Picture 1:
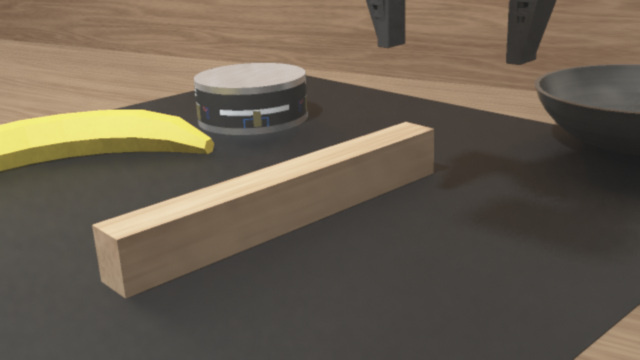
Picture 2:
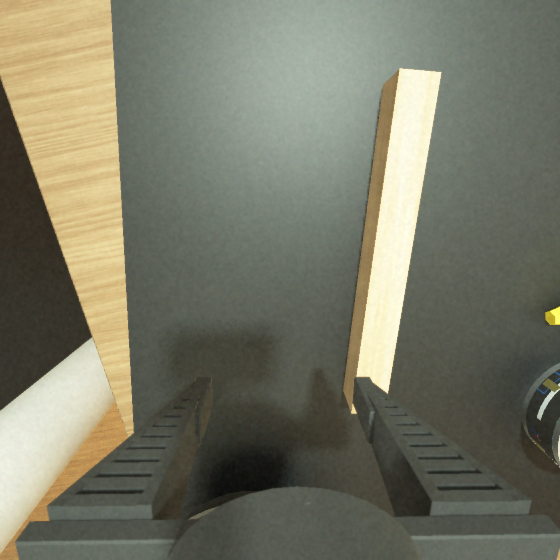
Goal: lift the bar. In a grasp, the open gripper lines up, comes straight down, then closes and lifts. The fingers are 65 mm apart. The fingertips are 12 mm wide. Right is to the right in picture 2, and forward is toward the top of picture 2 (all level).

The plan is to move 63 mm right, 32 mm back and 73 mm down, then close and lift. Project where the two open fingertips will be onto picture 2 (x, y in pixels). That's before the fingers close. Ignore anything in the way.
(323, 372) and (416, 372)

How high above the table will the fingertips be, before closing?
14 mm

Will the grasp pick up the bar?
Yes
